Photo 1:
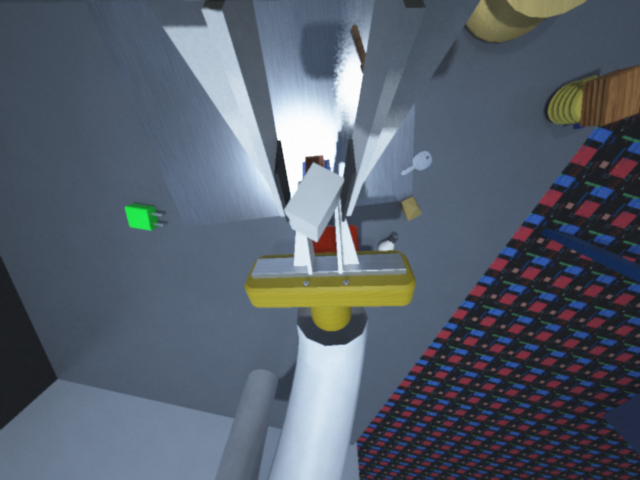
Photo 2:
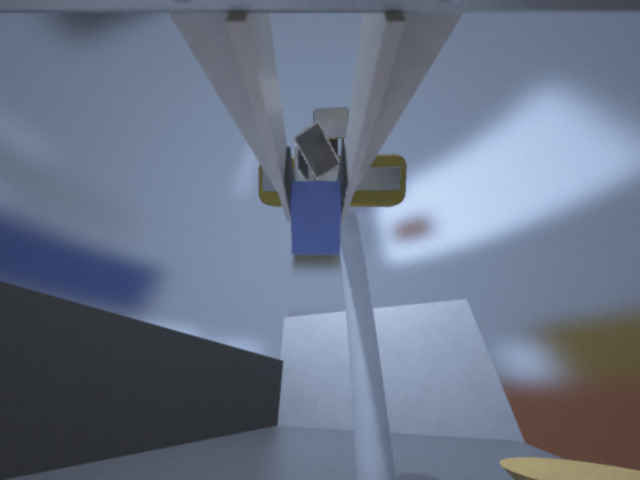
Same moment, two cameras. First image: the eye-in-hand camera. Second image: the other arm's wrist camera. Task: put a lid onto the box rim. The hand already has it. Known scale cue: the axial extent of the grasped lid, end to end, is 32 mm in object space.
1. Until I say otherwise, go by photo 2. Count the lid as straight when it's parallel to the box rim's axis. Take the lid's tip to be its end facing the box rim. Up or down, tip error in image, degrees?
Down 4°
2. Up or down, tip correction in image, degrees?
Up 4°
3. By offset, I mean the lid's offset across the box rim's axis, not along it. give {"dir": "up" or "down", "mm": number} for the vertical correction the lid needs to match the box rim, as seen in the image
{"dir": "down", "mm": 33}
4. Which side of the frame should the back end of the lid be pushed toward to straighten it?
Left
